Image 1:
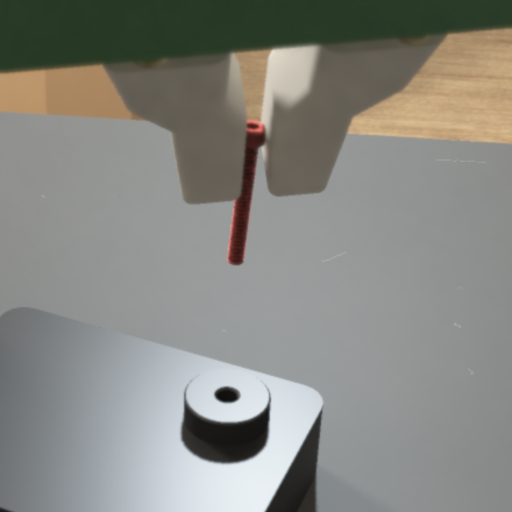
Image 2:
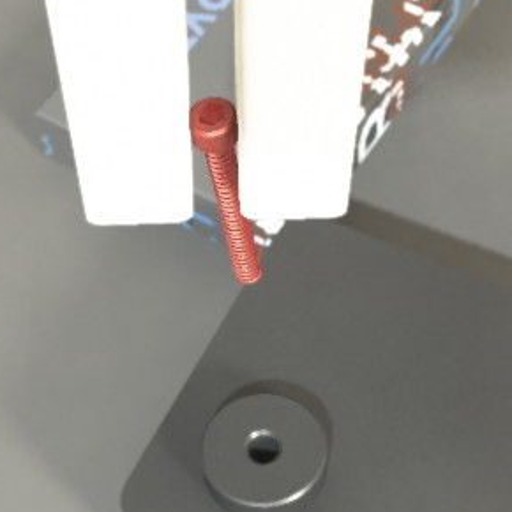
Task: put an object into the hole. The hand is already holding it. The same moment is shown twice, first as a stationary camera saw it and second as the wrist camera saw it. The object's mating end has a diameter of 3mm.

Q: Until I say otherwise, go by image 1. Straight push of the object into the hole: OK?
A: Not yet. Swing the object's upper end 4° left, pivoting on its tip. Shift the object 4.6 mm away from the camera. Then slide it straight in.
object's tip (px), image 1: (235, 261)
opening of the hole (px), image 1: (227, 394)
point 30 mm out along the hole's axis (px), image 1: (232, 265)
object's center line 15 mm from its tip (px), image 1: (245, 186)
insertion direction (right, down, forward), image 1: [0.00, 0.83, 0.56]
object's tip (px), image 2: (248, 273)
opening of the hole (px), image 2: (263, 447)
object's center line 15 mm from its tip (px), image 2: (228, 189)
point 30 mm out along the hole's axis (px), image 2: (250, 327)
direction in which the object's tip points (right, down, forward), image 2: [0.14, 0.43, 0.89]
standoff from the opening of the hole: 33.8 mm
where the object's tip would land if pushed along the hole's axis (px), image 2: (263, 416)
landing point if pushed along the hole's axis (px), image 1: (229, 410)
